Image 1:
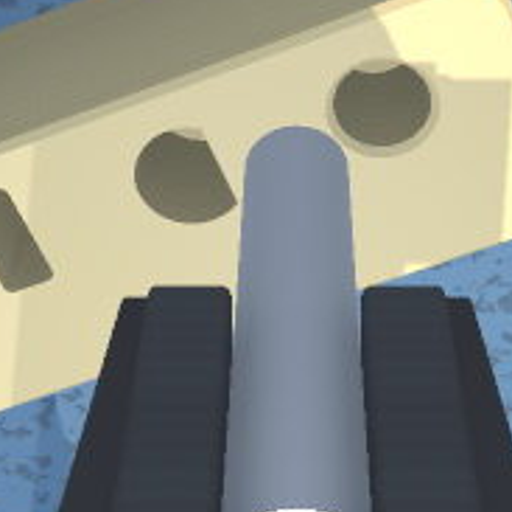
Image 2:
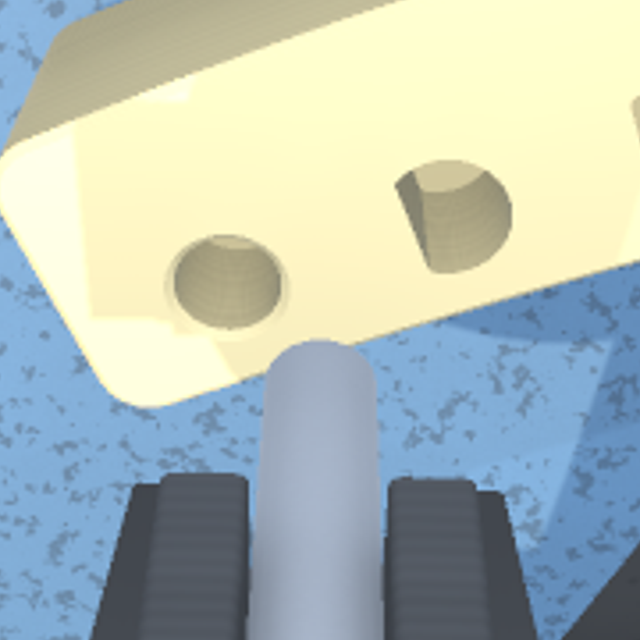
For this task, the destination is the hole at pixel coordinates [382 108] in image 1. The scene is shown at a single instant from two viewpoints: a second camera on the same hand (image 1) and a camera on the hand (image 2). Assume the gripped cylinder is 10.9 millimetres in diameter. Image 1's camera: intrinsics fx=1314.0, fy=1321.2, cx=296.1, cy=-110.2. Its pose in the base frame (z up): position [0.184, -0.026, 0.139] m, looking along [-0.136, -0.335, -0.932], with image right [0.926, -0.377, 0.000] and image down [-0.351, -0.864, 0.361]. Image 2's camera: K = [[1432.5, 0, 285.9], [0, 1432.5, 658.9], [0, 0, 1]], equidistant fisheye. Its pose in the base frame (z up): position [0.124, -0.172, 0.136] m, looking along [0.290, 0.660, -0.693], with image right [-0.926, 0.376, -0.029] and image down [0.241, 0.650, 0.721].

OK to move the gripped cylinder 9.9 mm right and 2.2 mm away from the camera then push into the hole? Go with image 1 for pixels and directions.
Yes. It's already straight, so go ahead.
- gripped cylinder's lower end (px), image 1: (296, 171)
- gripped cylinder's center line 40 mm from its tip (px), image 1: (296, 466)
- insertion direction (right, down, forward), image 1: [0.00, -0.36, 0.93]
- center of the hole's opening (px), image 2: (226, 289)
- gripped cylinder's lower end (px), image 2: (320, 386)
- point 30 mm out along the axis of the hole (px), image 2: (206, 465)
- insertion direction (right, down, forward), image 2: [0.03, -0.72, 0.69]
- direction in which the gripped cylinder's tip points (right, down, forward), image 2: [0.03, -0.72, 0.69]
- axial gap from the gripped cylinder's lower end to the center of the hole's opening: 15.3 mm
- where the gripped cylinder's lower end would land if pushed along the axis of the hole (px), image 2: (322, 303)
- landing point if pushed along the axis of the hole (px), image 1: (296, 96)

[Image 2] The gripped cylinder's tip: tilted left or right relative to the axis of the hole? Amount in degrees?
0°
